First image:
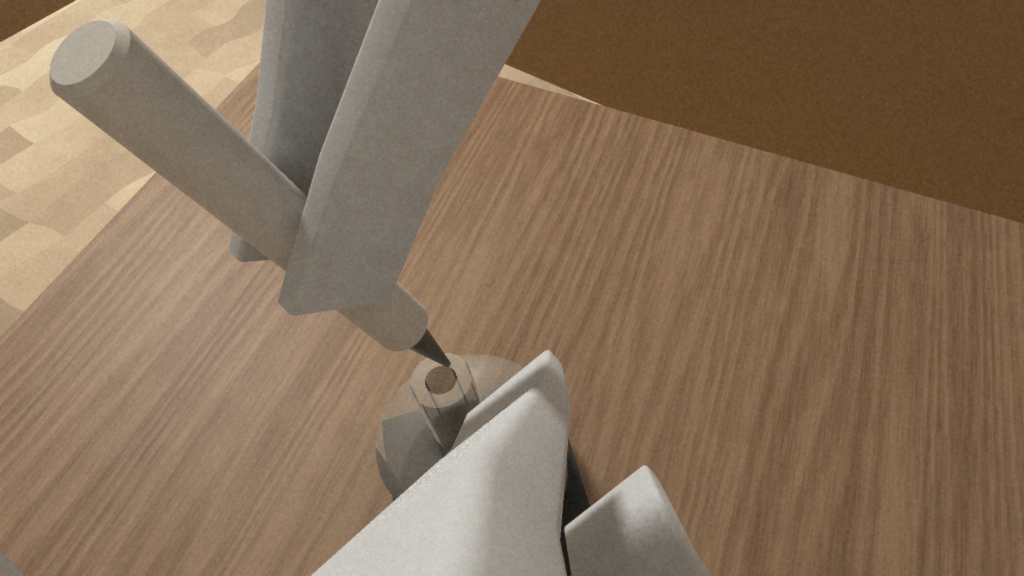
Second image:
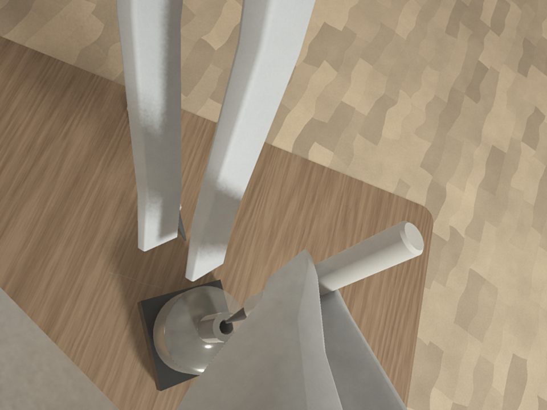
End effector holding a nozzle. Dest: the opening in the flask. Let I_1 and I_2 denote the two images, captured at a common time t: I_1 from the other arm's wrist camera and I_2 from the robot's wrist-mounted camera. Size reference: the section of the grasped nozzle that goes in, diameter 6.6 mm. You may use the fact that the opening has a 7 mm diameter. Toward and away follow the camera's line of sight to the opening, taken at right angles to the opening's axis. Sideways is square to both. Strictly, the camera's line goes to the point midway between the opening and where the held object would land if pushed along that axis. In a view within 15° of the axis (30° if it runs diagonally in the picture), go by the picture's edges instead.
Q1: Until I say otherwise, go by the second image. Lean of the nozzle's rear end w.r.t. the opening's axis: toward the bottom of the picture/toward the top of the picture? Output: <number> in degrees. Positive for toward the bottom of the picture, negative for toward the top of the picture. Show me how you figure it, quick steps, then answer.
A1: Tip at (226, 321)
50 mm back along its center line: (301, 287)
If it were straight, that would be at (283, 313)
The difference has a component of 23.3 px toward the top of the picture
At about 2.97 px/mm, that's 23.3 / 2.97 = 7.8 mm
Its rear end leans asin(7.8 / 50) = 9° that way, so its tip points toward the bottom of the picture
Final answer: -9
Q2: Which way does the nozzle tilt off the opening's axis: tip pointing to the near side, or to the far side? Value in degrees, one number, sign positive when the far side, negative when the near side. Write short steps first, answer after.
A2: Tip at (226, 321)
50 mm back along its center line: (301, 287)
If it were straight, that would be at (283, 313)
The difference has a component of 23.0 px to the far side
At about 2.45 px/mm, that's 23.0 / 2.45 = 9.4 mm
Its rear end leans asin(9.4 / 50) = 11° that way, so its tip points to the near side
Final answer: -11
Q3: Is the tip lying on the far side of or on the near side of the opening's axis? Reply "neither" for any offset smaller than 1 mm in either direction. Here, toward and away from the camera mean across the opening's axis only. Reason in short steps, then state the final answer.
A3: The second image: tip at (226, 321), opening at (226, 326)
The first image: tip at (447, 363), opening at (440, 379)
Let g be the gap along the axis, d the offset away from the second image's camera, and s the offset downward in the second image
s ≈ -2.1 mm
In the second image it looks 0.2 mm out along the axis: 0.38 g + 0.92 d + 0.01 s = 0.2
In the first image it looks 2.3 mm out along the axis: 0.54 g + 0.29 d + 0.79 s = 2.3
Solving: g = 9.3 mm, d = -3.6 mm
Final answer: near side
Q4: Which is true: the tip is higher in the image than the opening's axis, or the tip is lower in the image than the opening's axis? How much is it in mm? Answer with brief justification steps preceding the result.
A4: Tip at (226, 321), opening at (226, 326)
Gap along the axis ≈ 9.2 mm
Pushed straight in, it lands at (218, 322)
Its miss has a component of 4.7 px toward the top of the picture
Scale that way ≈ 2.25 px/mm
Offset = 4.7 / 2.25 = 2.1 mm
Final answer: 2.1 mm higher
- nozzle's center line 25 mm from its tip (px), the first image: (392, 317)
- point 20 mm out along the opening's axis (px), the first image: (417, 329)
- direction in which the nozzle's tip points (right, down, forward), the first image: [0.33, 0.41, 0.85]
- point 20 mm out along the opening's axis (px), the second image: (244, 324)
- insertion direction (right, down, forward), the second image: [-0.49, 0.30, 0.82]
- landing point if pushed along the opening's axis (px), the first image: (457, 386)
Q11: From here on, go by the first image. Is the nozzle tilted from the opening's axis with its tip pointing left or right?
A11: right
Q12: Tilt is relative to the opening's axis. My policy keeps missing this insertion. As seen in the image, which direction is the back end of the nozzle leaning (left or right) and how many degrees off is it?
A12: Left, 13 degrees
